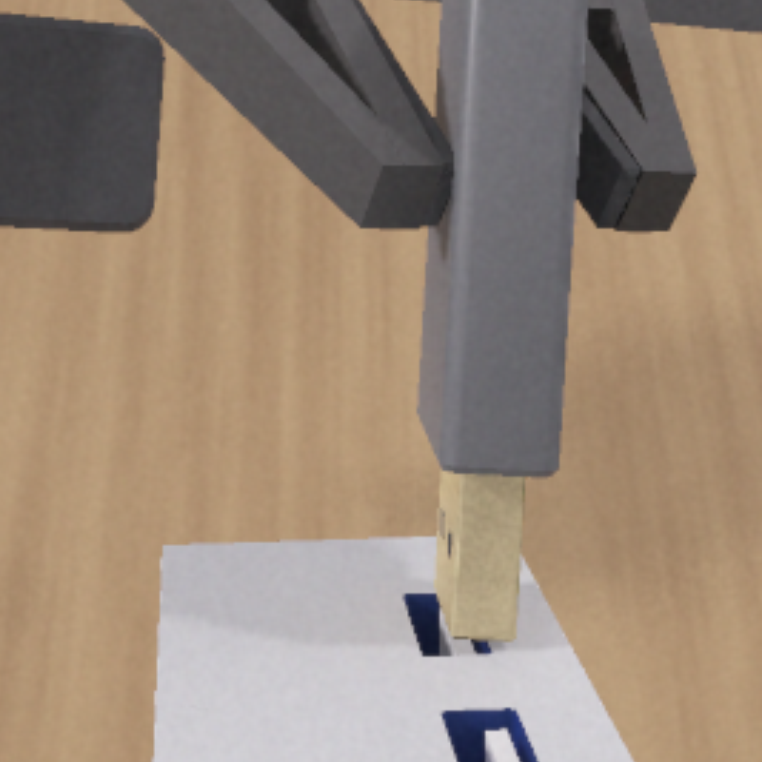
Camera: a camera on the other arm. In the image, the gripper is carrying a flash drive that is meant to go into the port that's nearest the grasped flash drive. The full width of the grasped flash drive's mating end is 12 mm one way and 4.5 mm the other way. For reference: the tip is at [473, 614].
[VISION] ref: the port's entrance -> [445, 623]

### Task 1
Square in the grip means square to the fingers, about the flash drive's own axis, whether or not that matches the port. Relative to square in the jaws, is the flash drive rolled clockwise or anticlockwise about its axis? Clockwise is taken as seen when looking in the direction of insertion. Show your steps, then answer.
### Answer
Across its tip, its midline runs from [441, 612] to [504, 615]
Square in the fingers, that would run from [445, 616] to [500, 612]
So it's rolled about 23° clockwise
So: clockwise
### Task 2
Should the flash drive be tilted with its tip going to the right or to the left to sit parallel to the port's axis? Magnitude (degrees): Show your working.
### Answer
Tip at [473, 614]
30 mm back along its center line: [498, 193]
If it were straight, that would be at [469, 194]
The difference has a component of 29.1 px to the right
At about 14.4 px/mm, that's 29.1 / 14.4 = 2.0 mm
Its rear end leans asin(2.0 / 30) = 4° that way, so its tip points to the left
So: right, 4°
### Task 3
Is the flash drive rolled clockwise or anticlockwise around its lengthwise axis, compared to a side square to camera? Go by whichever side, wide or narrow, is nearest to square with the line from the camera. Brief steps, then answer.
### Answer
Across its tip, its midline runs from [441, 612] to [504, 615]
Square to the camera, that would run from [441, 611] to [505, 617]
So it's rolled about 8° anticlockwise
So: anticlockwise
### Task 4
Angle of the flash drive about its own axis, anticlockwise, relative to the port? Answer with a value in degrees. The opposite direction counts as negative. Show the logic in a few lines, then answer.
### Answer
Across its tip, its midline runs from [441, 612] to [504, 615]
Matched to the port, that would run from [441, 613] to [504, 615]
So it's rolled about 2° clockwise
So: -2
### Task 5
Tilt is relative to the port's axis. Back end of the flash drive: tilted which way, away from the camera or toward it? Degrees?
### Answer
Away from the camera, 3°
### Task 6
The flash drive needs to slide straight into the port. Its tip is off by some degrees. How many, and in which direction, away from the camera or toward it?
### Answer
3 degrees, toward the camera.
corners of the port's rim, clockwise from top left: [401, 594], [466, 592], [492, 654], [422, 657]
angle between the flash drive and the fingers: 57°
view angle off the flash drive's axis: 73°
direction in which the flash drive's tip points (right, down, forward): [-0.06, 1.00, 0.04]
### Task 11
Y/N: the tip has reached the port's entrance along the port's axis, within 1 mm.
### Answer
yes
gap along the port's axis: 0.6 mm
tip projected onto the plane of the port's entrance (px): [473, 622]
